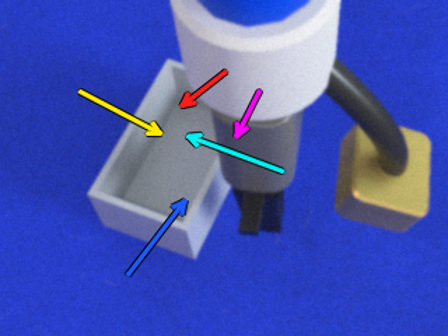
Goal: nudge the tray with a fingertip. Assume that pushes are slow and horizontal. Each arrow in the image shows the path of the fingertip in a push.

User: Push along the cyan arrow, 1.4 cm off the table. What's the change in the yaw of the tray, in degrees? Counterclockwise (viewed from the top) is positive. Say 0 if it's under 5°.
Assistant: 32
